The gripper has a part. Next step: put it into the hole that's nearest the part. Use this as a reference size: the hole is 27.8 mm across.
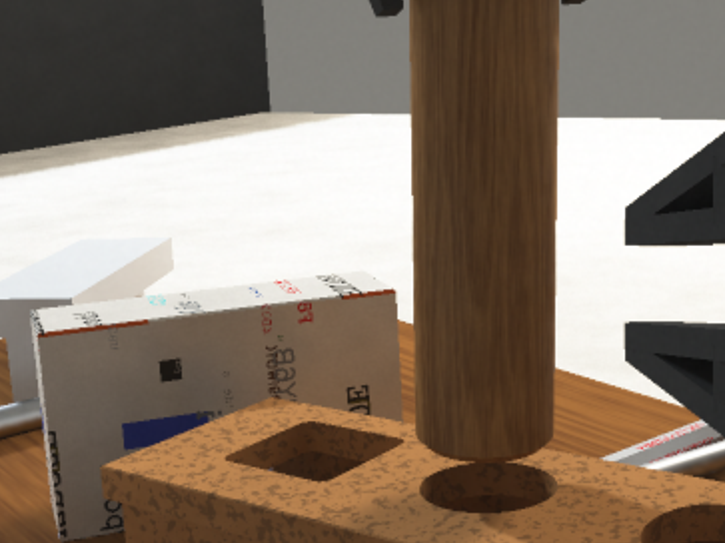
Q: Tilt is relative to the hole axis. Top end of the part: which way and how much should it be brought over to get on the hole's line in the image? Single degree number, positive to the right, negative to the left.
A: -2.0°
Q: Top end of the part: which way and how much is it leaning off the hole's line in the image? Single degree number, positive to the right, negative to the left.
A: 2.0°
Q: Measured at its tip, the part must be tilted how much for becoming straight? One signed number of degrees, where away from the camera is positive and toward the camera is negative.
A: -2.2°
